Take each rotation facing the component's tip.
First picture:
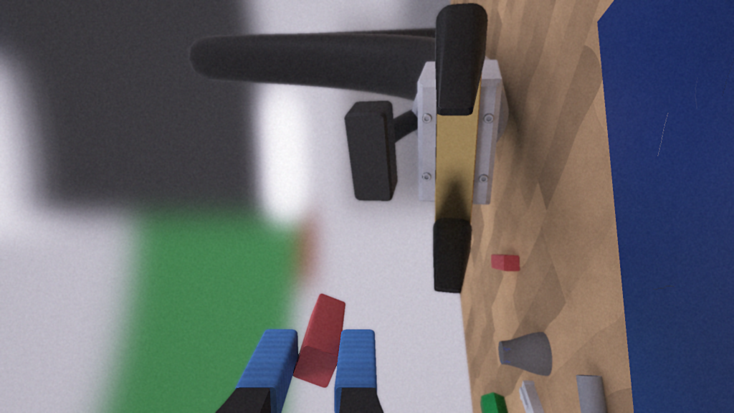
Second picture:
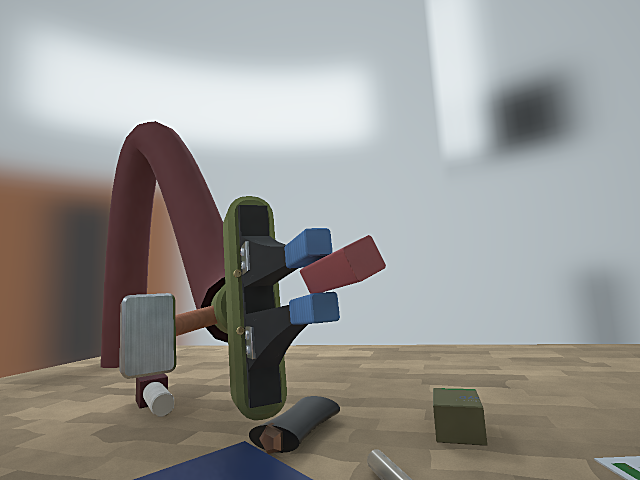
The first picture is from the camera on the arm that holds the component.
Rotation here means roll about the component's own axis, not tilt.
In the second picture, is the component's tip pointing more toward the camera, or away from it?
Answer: Toward
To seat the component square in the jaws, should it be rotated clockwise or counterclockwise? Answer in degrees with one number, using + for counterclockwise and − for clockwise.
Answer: -22
